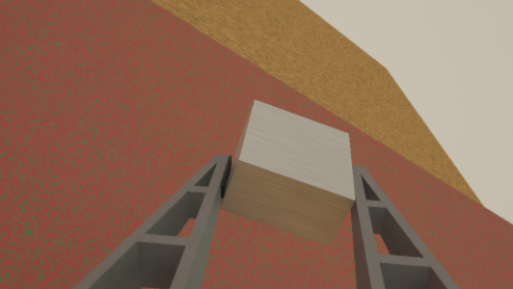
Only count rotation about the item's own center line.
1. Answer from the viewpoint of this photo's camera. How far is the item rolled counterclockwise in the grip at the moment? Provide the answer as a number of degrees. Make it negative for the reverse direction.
-17
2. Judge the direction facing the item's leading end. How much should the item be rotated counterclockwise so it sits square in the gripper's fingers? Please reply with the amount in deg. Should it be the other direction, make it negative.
-17
